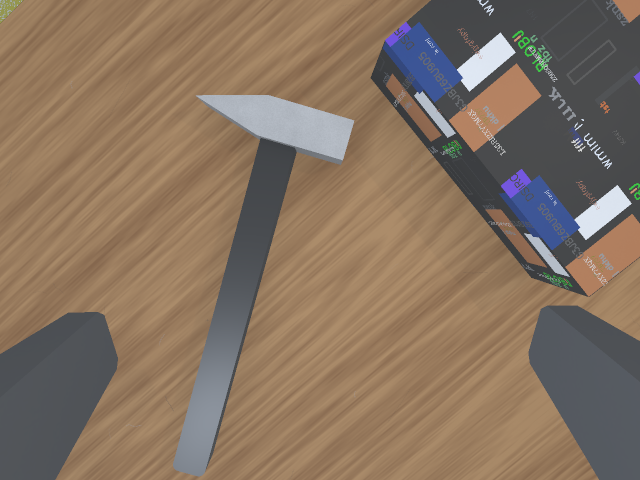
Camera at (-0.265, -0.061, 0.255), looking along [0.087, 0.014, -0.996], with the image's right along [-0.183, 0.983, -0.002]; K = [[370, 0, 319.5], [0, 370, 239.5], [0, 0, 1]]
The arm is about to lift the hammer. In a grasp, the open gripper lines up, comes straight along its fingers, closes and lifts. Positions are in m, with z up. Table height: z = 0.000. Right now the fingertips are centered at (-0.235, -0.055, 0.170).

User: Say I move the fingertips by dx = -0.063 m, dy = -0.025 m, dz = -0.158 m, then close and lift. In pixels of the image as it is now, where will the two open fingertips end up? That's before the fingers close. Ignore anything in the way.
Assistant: (224, 151) and (378, 149)

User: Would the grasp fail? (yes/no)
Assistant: no

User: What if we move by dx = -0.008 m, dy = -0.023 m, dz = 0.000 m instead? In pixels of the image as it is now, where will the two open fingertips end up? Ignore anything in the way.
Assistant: (18, 287) and (446, 281)
